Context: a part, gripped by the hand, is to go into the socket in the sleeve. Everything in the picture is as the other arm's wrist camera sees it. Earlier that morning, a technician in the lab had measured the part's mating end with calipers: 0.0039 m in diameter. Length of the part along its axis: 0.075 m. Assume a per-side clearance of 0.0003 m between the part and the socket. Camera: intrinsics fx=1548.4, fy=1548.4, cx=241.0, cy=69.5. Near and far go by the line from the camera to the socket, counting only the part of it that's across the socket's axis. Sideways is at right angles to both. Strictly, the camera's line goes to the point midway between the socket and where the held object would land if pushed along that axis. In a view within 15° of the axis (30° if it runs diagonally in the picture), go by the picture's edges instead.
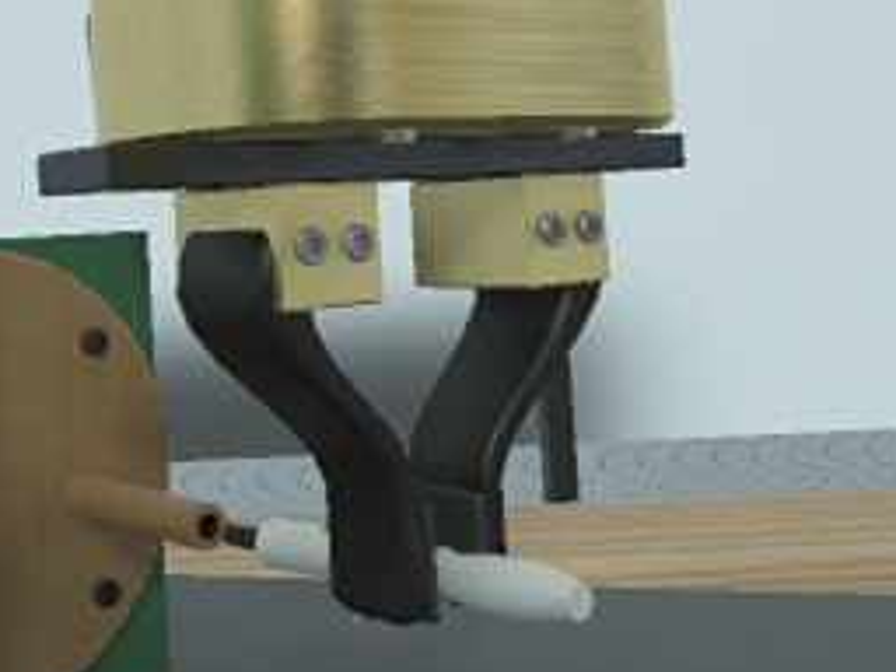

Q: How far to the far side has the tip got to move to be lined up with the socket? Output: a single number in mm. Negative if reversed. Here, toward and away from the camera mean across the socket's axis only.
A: -1.6
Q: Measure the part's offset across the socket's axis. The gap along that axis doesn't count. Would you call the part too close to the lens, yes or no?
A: No
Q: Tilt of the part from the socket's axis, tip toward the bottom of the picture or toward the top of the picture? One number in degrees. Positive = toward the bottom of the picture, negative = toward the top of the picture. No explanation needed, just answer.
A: +2
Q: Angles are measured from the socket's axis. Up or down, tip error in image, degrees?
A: Down 2°
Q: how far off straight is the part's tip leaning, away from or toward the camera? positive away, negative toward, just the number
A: -4°
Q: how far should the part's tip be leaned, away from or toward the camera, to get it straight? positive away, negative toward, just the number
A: +4°
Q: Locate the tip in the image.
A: (231, 534)
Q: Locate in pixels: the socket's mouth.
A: (208, 527)
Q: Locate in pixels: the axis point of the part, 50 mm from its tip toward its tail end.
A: (445, 575)
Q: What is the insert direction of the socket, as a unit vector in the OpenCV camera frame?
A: [-0.56, 0.11, 0.82]
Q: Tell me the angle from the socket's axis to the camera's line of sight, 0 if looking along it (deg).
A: 34°
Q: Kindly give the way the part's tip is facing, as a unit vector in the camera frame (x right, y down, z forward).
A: [-0.62, 0.11, 0.77]
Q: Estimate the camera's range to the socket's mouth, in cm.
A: 27.7 cm
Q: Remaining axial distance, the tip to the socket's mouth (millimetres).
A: 5.0 mm
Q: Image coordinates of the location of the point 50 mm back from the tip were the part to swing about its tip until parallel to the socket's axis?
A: (425, 581)
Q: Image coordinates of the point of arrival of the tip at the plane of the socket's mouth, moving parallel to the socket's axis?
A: (215, 530)
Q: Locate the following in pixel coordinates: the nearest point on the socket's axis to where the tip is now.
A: (224, 531)
